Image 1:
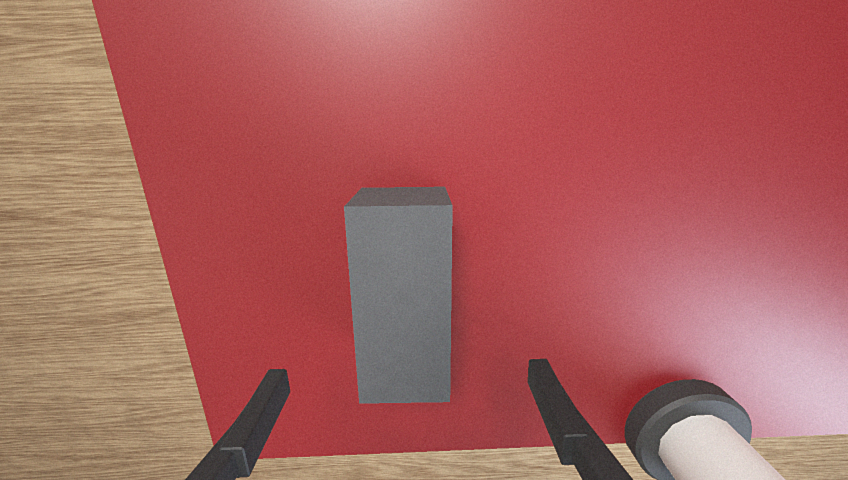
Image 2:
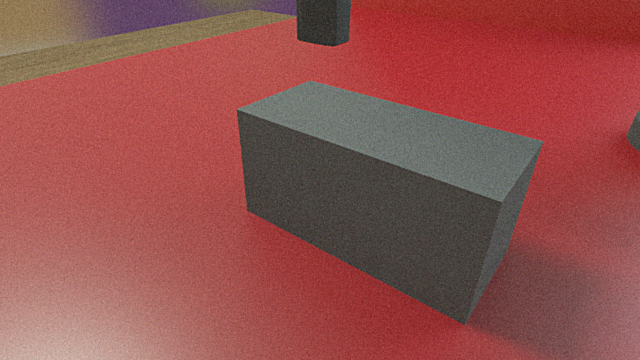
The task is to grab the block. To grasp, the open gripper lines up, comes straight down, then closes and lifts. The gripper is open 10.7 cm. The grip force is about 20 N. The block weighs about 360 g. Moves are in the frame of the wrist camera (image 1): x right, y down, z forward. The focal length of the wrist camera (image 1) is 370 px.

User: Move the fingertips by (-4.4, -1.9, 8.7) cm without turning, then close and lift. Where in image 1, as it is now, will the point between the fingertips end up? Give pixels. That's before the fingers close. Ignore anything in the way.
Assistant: (348, 301)

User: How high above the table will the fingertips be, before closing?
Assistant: 1.6 cm

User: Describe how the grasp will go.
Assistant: A finger hits the block on the way in.
